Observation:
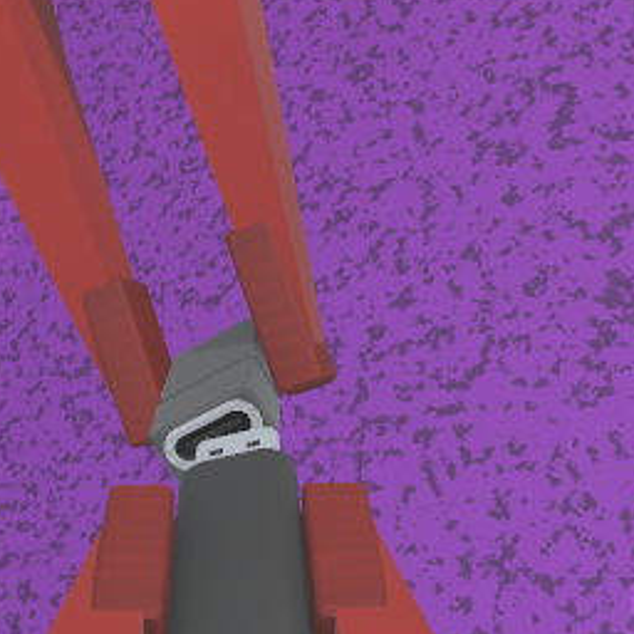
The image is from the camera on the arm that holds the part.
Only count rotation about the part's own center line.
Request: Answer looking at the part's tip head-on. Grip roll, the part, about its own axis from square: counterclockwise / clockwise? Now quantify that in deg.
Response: Clockwise, 13.8°

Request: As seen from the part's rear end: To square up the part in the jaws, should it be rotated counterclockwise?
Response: No

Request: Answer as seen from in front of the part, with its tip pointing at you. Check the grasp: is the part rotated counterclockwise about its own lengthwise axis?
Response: No

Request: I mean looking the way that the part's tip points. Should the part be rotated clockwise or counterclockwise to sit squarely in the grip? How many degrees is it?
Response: Clockwise, 13.8°
